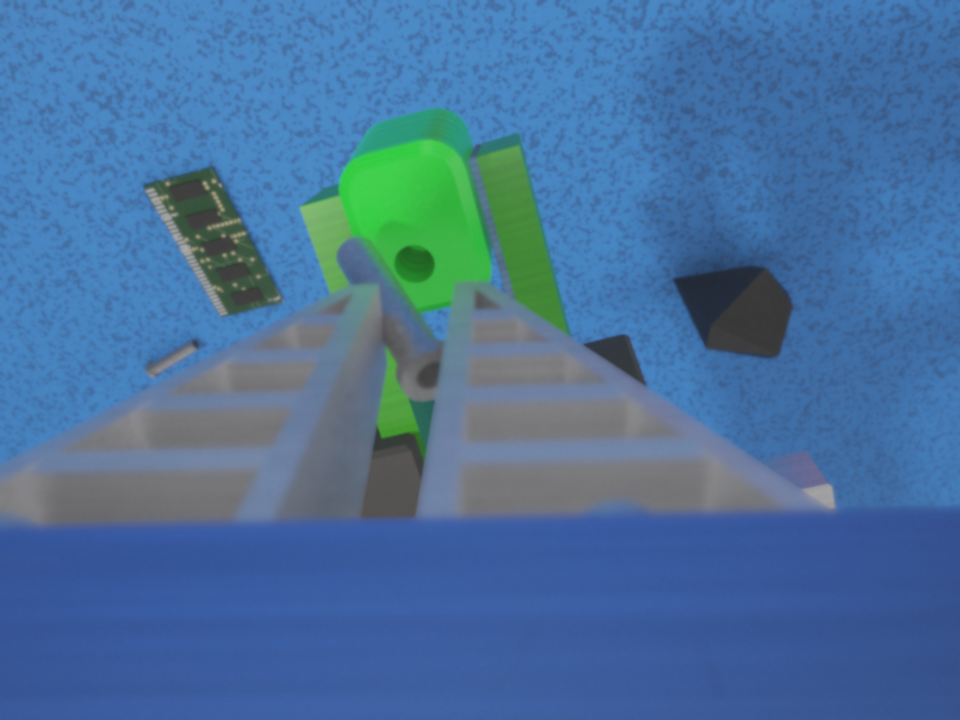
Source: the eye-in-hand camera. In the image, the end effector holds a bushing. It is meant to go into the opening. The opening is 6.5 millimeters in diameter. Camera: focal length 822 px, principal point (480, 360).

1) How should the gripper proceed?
Swing the bushing's back end 29 deg left and 3 deg towards the camera, pivoting on its leading end. Shift the bushing 8.8 mm right and 1.8 mm away from the camera. Then slide it straight in.
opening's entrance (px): (414, 264)
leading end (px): (356, 254)
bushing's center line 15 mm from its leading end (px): (391, 311)
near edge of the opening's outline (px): (420, 246)
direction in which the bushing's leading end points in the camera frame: [-0.42, -0.60, 0.68]
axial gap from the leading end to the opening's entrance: 7.8 mm
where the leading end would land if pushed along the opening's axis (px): (363, 236)
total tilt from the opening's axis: 29 deg
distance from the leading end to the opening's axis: 9.0 mm
